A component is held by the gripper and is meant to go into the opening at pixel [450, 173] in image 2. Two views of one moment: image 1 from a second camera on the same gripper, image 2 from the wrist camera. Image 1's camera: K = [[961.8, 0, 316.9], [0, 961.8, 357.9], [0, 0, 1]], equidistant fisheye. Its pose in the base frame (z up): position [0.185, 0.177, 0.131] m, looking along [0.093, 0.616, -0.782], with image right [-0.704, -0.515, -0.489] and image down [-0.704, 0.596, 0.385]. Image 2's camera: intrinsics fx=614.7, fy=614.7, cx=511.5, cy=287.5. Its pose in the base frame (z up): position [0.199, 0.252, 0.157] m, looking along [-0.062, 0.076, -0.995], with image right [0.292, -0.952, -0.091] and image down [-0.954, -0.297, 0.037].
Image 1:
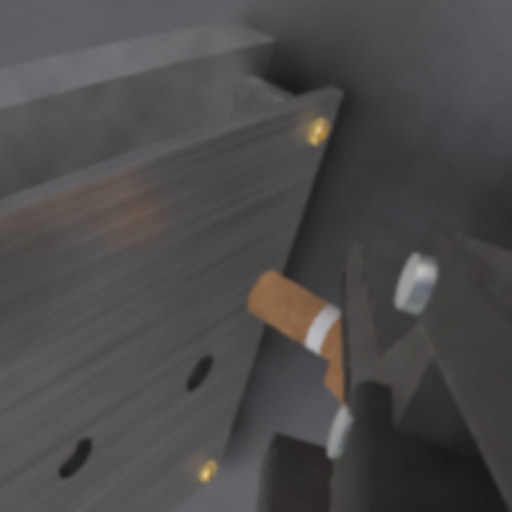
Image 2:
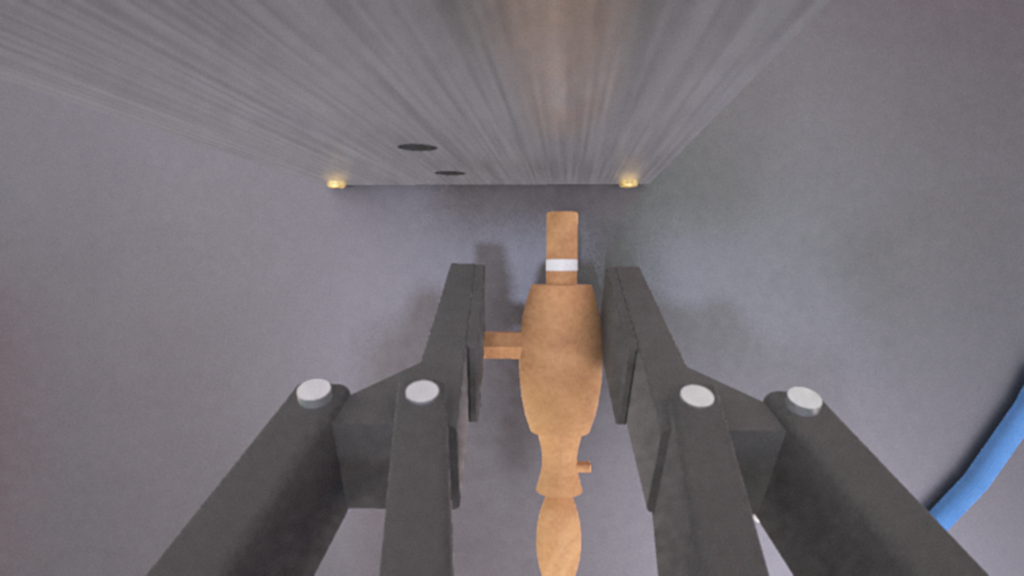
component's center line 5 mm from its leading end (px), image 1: (290, 308)
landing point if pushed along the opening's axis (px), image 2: (562, 166)
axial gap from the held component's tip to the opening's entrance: 9.4 mm
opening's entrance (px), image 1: (200, 372)
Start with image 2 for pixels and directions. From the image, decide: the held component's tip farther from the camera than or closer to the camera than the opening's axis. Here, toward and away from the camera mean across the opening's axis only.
closer
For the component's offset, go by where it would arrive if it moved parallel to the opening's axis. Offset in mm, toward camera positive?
10.5 mm
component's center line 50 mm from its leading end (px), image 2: (559, 452)
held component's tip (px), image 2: (562, 212)
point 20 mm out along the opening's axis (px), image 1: (301, 438)
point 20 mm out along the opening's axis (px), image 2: (449, 263)
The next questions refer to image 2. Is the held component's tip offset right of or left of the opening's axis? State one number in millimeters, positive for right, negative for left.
24.0
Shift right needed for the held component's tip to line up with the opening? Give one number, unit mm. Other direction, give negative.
-24.0
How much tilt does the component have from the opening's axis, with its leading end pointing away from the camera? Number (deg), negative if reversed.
0.0
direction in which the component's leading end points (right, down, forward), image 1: [-0.82, -0.50, 0.27]
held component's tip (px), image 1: (260, 290)
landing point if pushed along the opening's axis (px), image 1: (207, 258)
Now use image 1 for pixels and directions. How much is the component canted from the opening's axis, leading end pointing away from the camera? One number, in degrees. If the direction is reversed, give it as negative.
0.0
